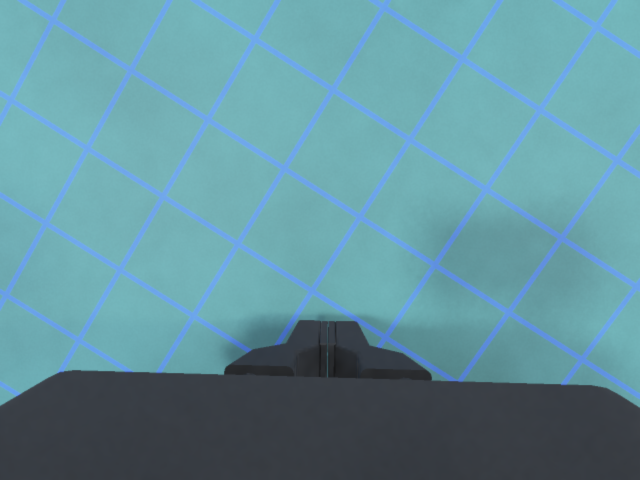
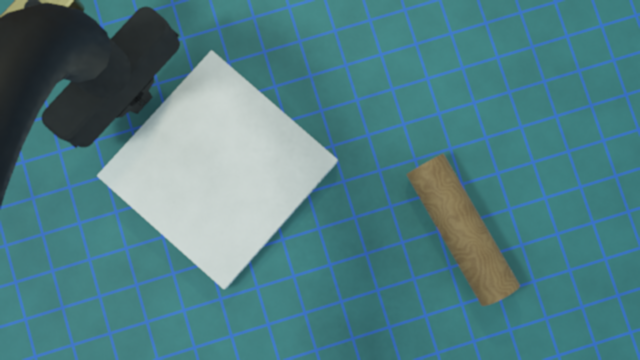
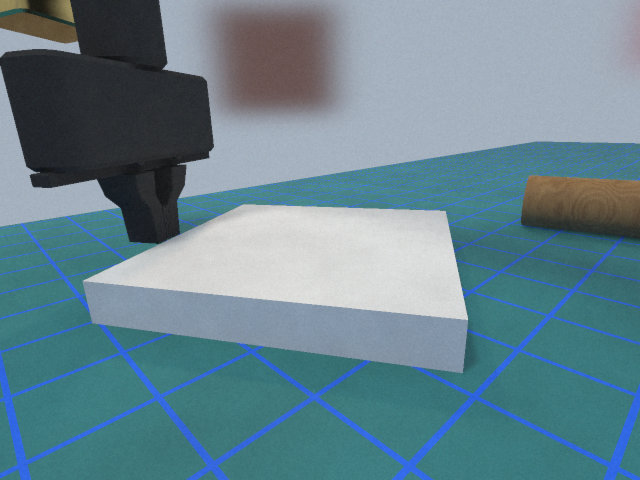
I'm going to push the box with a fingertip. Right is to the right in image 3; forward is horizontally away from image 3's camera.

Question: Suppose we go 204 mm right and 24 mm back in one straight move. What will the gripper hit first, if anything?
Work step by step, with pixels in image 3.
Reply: Path of the gripper's tip: (155, 237) to (494, 241)
Height above the table: 15 mm to 15 mm
After 13 mm, a finger hits the box at (190, 237).
Answer: The box
